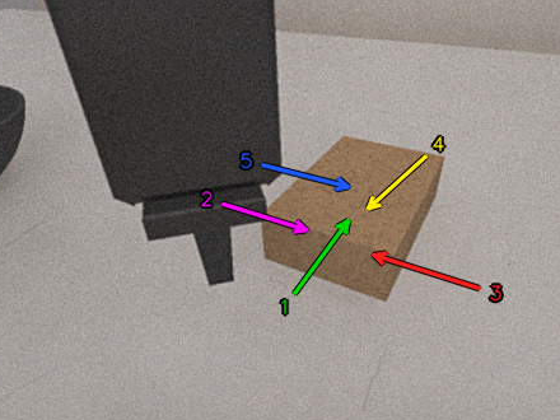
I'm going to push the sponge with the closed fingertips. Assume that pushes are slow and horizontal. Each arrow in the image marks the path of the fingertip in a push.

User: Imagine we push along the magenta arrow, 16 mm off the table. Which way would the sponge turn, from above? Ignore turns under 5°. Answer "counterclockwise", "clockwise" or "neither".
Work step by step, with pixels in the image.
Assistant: The push goes from (223, 204) to (306, 229).
In the image, it goes mostly right.
The center of mass is at (361, 203). Projected to the push's height, it's at (361, 197).
The push's line passes below the center of mass.
Pushing right, below the center of mass, turns it counterclockwise.
Answer: counterclockwise
